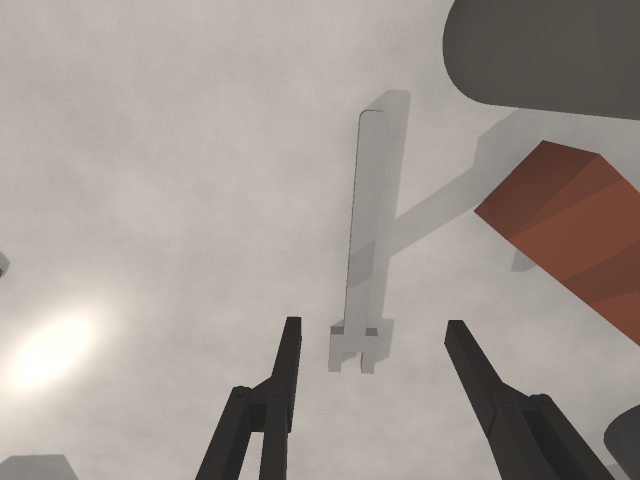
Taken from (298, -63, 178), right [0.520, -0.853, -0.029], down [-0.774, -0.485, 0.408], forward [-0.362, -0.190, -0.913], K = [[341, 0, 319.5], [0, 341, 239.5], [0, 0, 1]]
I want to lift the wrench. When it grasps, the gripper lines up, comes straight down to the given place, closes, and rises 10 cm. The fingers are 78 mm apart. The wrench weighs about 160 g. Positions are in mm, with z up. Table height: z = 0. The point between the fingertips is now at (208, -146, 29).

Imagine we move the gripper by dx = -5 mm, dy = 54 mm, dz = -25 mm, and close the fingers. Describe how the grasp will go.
A finger hits the wrench on the way in.

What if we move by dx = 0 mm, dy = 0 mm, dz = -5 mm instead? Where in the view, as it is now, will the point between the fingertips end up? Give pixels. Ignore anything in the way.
(372, 324)

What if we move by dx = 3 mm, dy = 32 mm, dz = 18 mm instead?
(326, 321)

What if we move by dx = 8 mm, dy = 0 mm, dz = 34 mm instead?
(393, 368)
